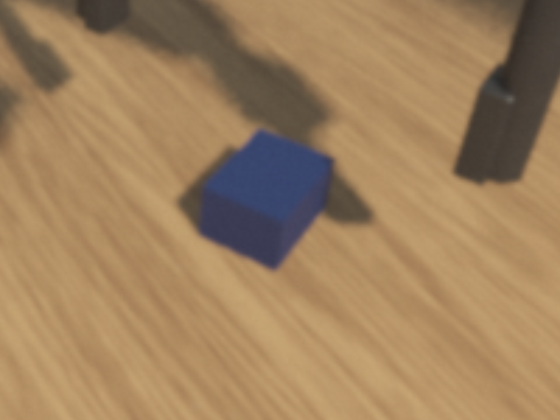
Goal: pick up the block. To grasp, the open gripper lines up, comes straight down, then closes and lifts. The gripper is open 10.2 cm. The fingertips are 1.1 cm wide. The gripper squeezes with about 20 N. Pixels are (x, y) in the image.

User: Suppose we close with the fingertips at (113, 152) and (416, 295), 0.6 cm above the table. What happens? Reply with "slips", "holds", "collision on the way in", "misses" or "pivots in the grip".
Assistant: holds
